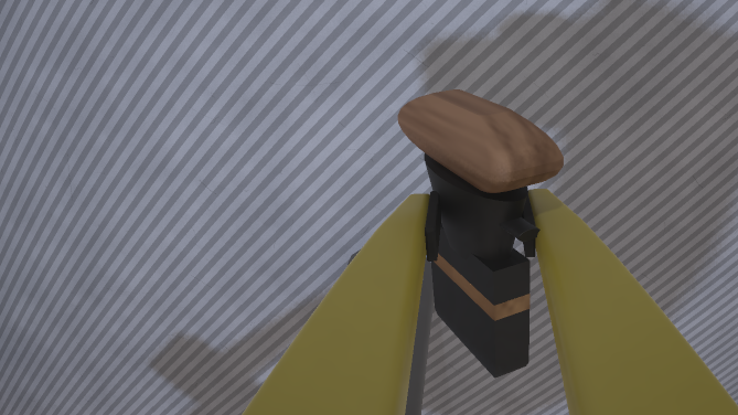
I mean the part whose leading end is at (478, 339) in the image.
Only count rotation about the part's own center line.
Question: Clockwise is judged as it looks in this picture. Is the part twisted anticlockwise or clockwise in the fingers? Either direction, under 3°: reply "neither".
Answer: anticlockwise
